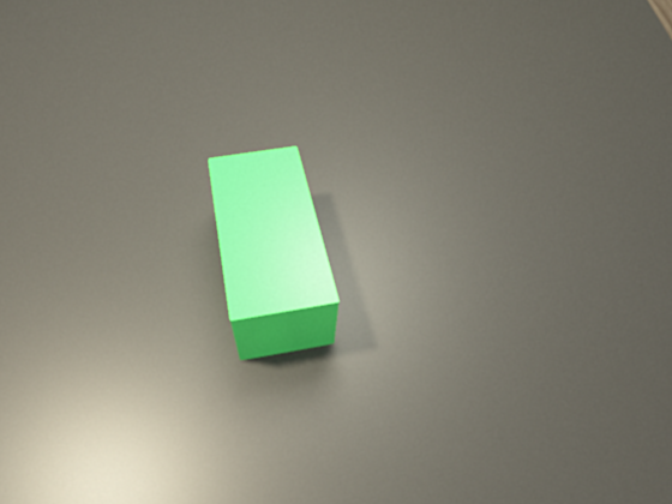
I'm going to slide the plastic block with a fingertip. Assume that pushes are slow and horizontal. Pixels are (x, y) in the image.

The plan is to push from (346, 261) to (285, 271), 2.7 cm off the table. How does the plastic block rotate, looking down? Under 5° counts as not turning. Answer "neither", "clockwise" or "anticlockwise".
clockwise
